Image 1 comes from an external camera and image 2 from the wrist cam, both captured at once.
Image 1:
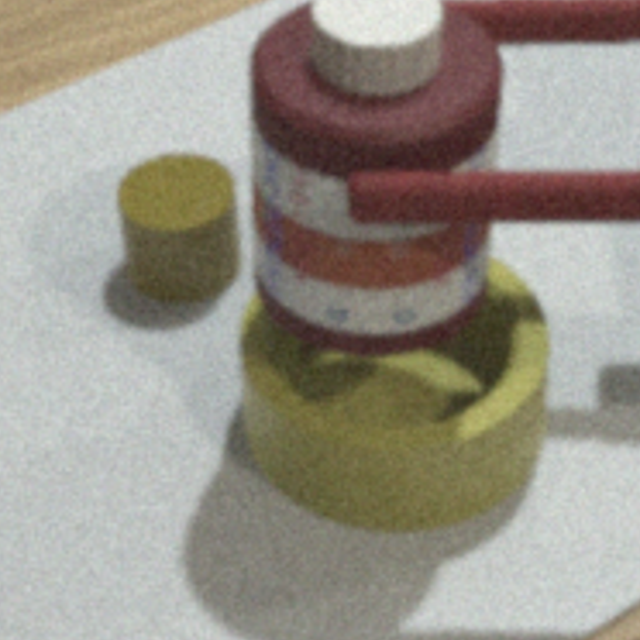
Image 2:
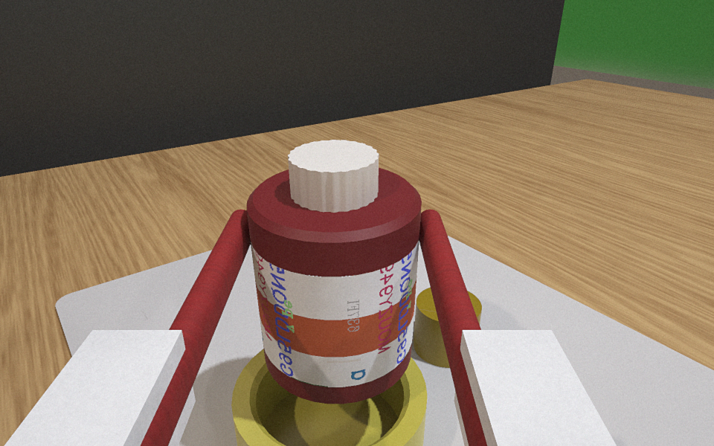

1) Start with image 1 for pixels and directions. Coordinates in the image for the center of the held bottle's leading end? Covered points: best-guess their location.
(369, 281)
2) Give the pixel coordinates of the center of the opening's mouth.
(392, 333)
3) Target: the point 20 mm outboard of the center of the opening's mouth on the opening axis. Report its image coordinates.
(391, 268)
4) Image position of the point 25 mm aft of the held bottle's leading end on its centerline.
(372, 196)
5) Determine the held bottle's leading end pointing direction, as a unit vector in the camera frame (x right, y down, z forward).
[0.04, 0.80, 0.59]
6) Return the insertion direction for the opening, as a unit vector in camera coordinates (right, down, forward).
[0.08, 0.80, 0.59]
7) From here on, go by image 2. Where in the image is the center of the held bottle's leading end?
(338, 349)
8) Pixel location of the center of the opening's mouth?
(330, 387)
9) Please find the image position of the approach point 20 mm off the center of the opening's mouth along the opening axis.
(328, 344)
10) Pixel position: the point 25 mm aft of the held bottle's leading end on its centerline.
(337, 294)
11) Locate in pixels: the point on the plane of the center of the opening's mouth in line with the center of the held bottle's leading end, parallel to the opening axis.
(339, 378)
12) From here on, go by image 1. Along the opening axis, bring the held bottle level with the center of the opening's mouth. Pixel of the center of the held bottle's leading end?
(371, 324)
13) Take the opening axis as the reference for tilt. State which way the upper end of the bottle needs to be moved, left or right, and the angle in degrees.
Left, 2.5 degrees
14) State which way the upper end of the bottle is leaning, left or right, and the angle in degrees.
Right, 2.5 degrees
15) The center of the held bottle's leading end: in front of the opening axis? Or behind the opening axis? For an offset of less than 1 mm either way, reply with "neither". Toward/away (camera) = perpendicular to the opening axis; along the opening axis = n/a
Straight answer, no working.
behind
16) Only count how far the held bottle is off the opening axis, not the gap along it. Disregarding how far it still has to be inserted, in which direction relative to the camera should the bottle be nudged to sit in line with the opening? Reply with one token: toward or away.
toward
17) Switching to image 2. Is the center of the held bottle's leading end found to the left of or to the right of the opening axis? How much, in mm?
3.4 mm right
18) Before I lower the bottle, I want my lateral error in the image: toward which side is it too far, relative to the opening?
The right.
